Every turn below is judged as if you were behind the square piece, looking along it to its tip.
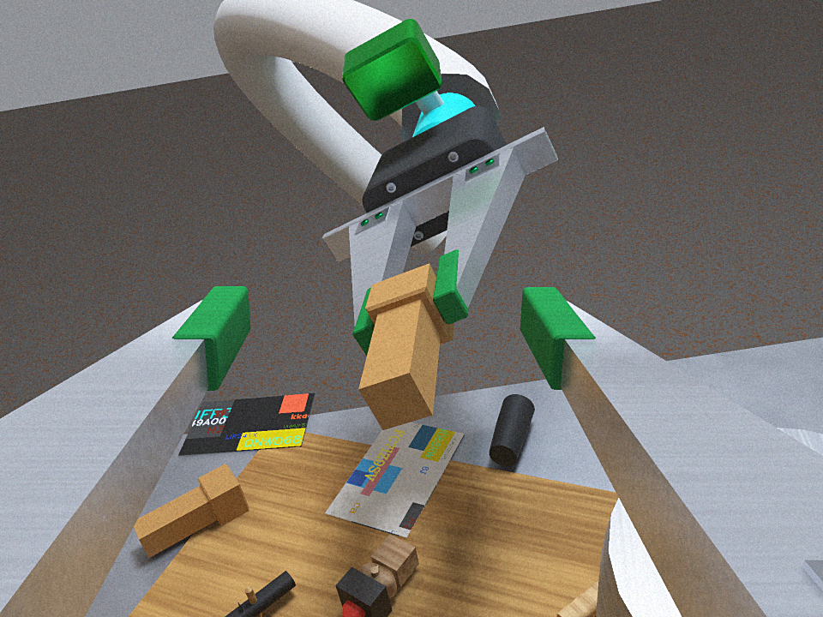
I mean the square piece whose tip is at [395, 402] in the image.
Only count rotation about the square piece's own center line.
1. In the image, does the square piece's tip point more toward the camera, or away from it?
toward
